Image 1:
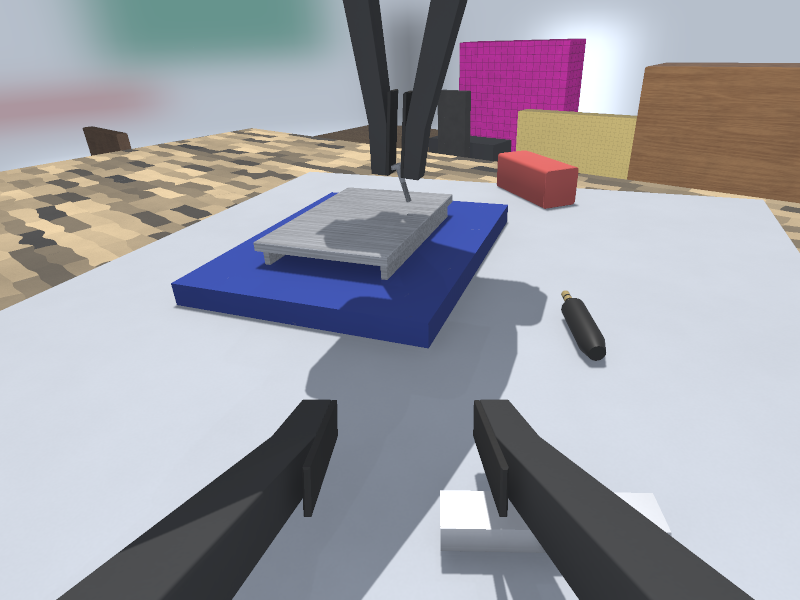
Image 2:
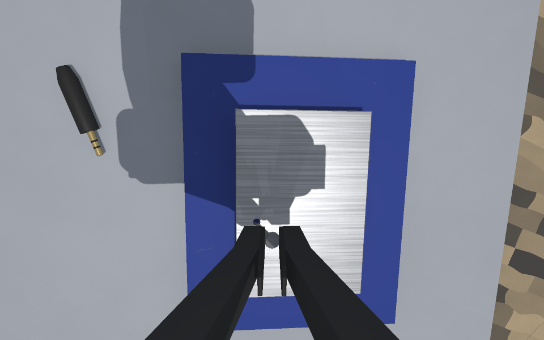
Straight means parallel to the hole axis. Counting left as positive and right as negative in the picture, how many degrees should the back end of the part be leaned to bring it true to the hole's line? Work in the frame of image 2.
17°
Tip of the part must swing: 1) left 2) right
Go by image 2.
2
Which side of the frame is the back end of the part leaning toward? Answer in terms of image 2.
Right
